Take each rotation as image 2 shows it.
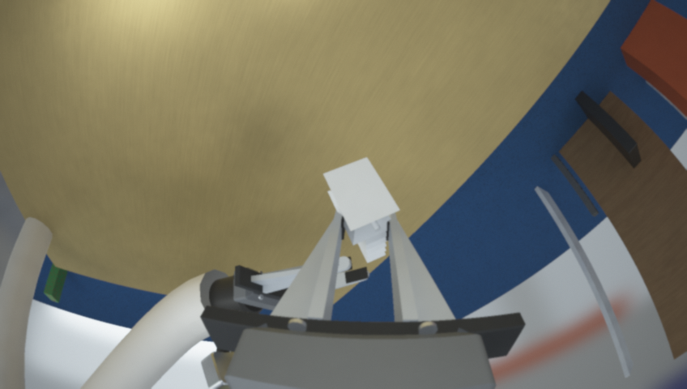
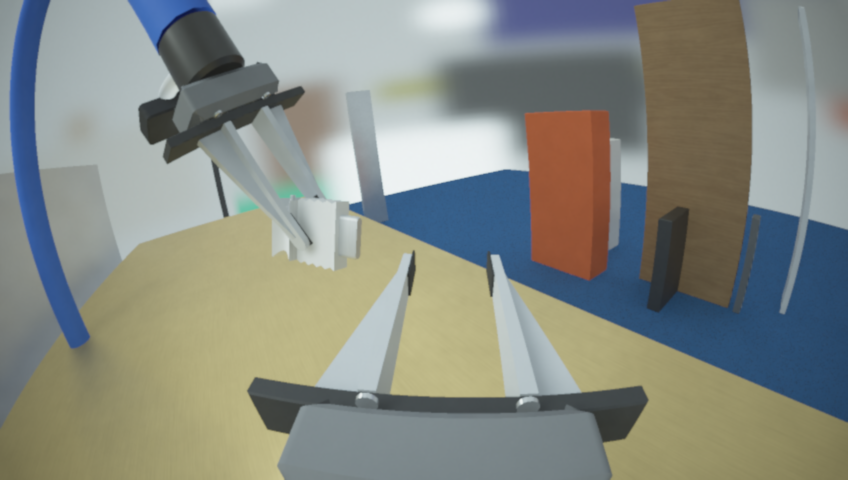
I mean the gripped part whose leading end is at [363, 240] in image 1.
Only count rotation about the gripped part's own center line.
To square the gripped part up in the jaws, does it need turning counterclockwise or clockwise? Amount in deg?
counterclockwise, 25 degrees

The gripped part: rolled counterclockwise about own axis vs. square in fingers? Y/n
no

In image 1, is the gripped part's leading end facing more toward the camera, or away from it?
away
